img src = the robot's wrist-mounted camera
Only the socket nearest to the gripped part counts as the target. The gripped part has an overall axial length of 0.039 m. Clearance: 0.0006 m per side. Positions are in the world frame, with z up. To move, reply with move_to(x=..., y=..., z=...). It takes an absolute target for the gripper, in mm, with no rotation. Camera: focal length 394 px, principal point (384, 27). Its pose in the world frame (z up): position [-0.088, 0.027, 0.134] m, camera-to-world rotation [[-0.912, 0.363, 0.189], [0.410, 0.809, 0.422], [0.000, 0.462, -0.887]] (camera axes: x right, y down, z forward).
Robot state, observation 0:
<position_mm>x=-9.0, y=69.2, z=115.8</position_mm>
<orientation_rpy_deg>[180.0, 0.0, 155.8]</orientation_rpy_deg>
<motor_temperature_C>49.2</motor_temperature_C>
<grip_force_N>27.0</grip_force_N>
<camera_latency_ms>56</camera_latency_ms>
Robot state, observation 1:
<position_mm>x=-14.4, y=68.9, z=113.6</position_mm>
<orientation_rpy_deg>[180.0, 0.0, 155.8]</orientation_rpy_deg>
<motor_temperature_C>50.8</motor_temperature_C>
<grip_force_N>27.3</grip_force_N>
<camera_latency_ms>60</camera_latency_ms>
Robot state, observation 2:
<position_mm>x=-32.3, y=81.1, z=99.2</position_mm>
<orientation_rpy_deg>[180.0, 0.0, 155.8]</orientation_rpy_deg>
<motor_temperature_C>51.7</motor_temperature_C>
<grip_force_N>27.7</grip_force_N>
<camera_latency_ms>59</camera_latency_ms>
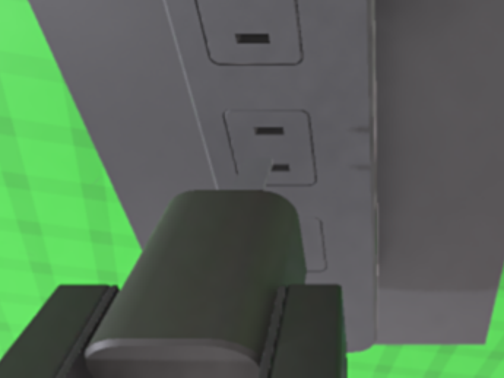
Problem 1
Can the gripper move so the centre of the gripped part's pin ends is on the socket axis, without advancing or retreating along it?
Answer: move_to(x=-31.2, y=81.9, z=99.2)
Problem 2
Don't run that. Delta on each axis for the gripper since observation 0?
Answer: x=-23.3, y=11.9, z=-16.6
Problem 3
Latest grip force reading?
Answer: 27.7 N
